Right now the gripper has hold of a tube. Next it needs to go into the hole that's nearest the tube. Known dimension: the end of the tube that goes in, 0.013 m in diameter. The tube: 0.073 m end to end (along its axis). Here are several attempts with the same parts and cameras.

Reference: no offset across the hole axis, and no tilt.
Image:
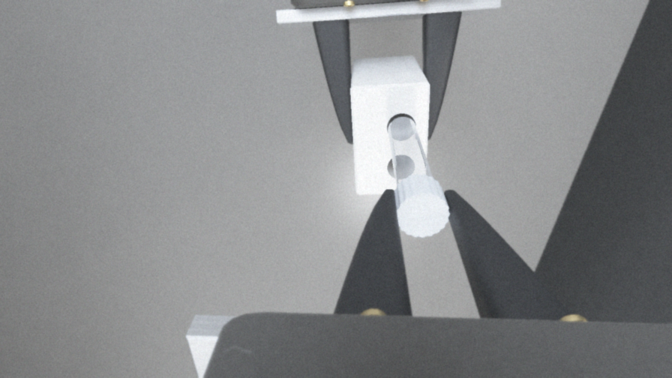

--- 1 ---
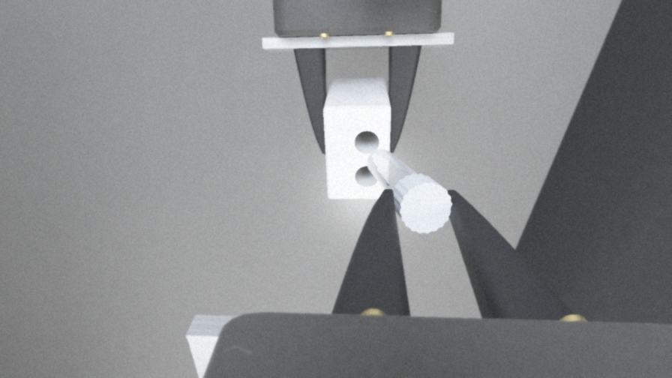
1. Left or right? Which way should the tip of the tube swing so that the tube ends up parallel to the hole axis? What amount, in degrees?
Right, 9°
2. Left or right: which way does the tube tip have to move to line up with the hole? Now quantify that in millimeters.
Left, 6 mm
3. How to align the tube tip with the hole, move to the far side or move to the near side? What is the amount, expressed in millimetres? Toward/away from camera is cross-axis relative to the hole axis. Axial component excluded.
Far side, 2 mm
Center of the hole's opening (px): (366, 142)
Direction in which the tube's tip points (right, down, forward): [-0.09, -0.27, 0.96]
